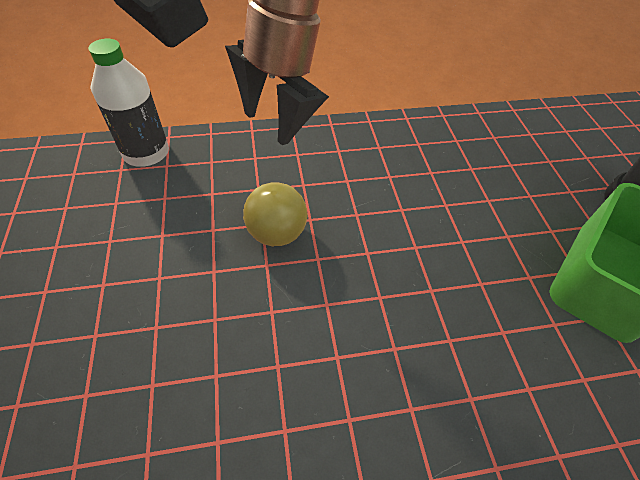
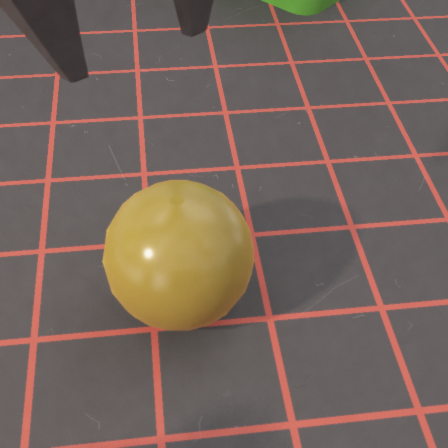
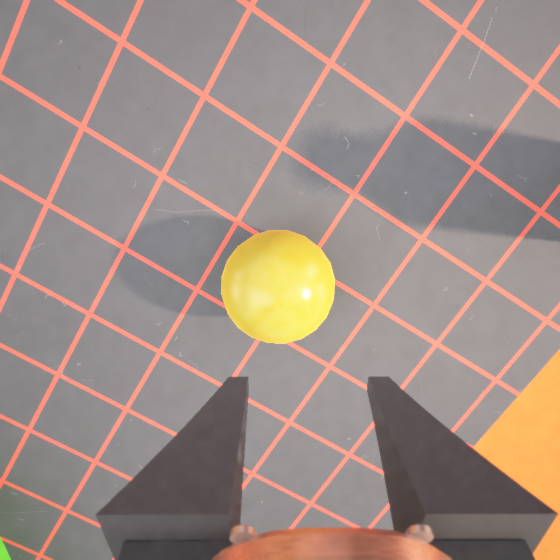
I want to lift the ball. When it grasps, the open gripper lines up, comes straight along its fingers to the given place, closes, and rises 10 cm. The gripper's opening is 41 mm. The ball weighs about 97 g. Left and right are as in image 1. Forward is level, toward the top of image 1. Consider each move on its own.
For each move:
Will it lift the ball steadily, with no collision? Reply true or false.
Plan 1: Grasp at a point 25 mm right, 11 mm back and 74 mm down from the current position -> false
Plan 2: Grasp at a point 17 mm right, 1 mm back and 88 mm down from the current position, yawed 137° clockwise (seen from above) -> false
